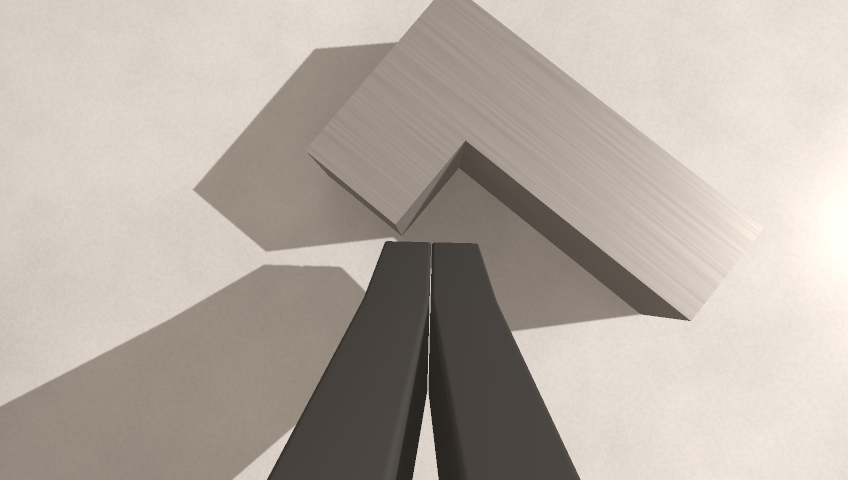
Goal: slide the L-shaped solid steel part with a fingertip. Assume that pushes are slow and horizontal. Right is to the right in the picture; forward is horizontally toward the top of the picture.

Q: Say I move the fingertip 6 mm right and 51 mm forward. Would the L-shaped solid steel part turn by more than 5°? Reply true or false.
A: true

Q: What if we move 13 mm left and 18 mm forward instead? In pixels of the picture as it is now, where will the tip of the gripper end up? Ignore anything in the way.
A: (370, 203)
